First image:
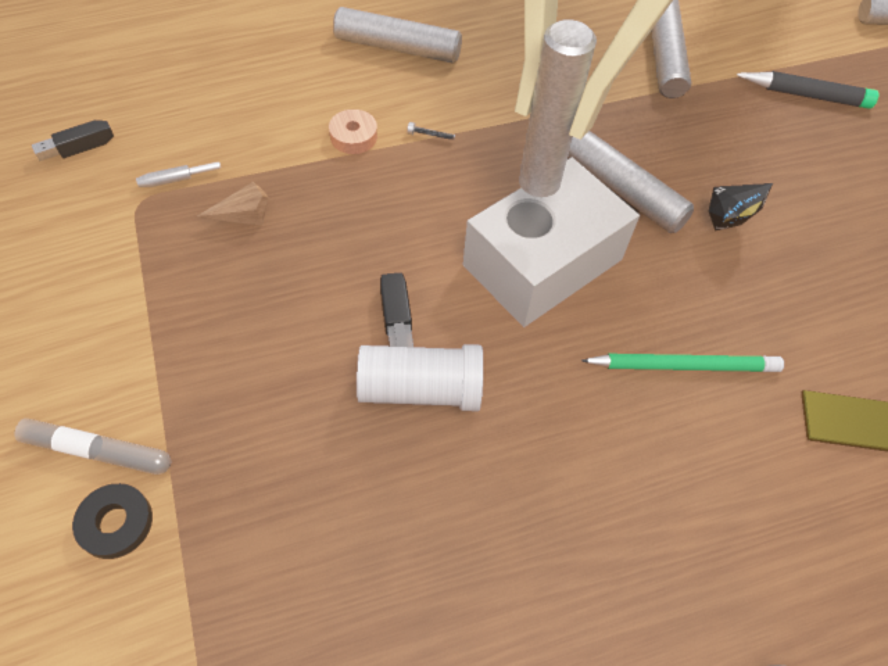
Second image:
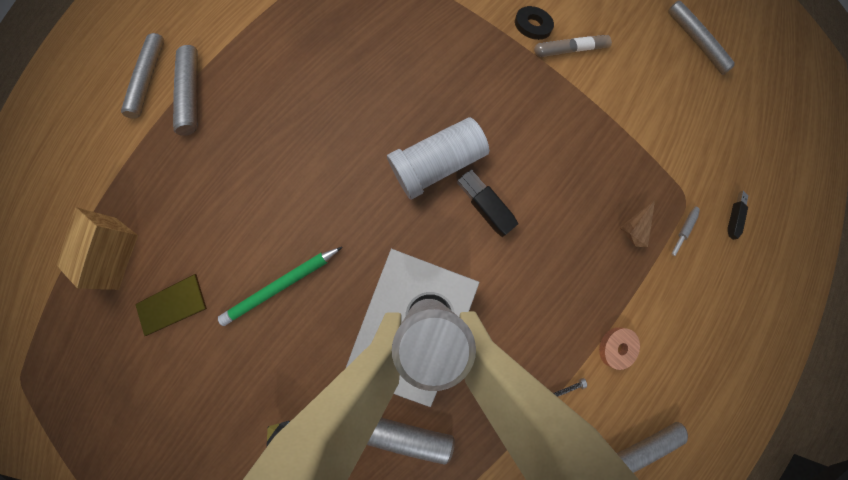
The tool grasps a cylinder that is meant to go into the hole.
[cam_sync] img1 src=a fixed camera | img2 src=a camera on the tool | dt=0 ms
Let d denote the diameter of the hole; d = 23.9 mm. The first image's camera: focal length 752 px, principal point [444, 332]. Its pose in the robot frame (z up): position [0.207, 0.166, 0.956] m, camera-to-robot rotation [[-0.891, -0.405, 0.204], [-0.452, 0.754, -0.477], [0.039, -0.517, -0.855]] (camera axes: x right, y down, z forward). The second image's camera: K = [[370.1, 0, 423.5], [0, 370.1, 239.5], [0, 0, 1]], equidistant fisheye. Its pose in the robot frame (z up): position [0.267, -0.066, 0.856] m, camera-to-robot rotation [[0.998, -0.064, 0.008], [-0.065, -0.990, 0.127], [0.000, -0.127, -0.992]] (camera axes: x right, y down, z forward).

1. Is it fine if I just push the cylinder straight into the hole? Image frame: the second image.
Yes. It's lined up and straight, so slide it straight in.
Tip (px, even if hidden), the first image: [539, 183]
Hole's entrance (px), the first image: [530, 218]
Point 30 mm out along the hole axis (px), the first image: [538, 177]
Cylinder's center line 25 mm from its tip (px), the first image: [547, 146]
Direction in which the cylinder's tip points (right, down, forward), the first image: [-0.04, 0.52, 0.85]
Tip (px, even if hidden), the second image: [428, 320]
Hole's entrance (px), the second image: [430, 316]
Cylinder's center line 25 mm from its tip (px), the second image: [429, 326]
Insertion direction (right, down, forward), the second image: [0.00, 0.13, 0.99]
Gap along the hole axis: 26 mm
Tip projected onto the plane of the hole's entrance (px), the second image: [428, 316]
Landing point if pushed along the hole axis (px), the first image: [531, 219]
